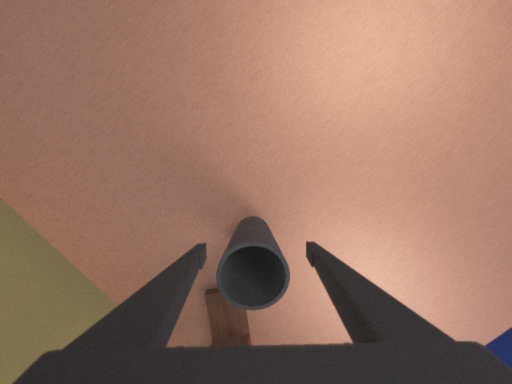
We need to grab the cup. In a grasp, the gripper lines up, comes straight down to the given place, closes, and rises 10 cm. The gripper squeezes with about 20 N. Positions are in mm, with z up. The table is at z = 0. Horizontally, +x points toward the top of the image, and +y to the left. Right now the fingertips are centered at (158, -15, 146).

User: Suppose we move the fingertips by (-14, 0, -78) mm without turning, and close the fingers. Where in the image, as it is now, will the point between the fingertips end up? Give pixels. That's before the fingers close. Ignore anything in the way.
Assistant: (254, 229)

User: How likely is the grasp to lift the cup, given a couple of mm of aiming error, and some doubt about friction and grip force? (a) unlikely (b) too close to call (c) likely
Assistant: a
